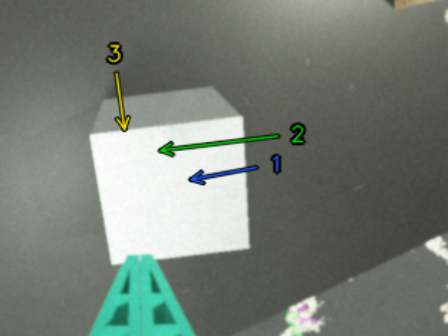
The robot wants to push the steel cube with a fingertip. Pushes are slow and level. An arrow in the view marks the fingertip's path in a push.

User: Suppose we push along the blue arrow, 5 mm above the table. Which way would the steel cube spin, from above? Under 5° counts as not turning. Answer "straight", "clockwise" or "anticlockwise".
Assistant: clockwise
